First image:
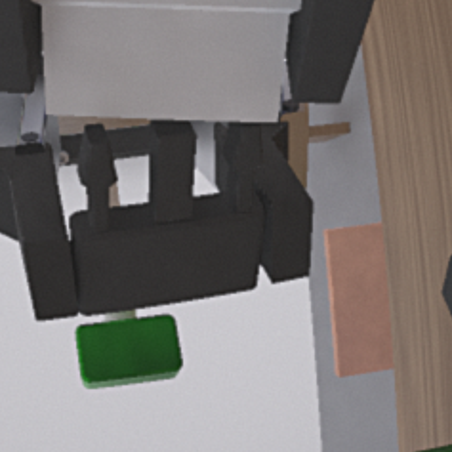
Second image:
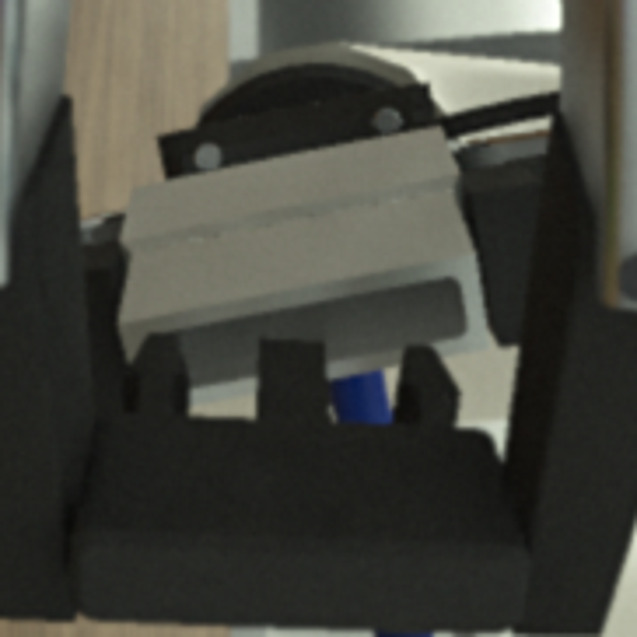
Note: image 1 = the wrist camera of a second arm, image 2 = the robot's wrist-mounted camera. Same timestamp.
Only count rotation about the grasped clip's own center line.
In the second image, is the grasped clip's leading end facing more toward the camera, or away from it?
Away

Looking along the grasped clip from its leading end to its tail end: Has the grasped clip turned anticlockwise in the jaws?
Yes

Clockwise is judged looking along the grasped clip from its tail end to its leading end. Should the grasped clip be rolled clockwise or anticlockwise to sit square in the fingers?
Anticlockwise

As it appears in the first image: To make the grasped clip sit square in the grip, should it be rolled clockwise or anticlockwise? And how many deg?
Clockwise, 2°
